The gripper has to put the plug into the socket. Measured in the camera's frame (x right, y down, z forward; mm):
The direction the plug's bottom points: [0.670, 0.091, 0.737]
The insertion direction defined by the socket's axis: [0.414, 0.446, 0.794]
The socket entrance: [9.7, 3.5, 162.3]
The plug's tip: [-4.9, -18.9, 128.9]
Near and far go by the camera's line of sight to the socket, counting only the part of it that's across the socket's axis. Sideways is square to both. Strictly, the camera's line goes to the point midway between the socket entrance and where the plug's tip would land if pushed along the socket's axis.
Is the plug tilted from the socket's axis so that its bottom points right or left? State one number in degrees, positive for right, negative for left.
25
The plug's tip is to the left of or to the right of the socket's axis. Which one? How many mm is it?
right, 4.5 mm
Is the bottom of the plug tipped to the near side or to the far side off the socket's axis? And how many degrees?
far side, 4°
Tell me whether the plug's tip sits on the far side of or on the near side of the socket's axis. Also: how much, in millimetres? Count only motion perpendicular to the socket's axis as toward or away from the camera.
far side, 0.9 mm
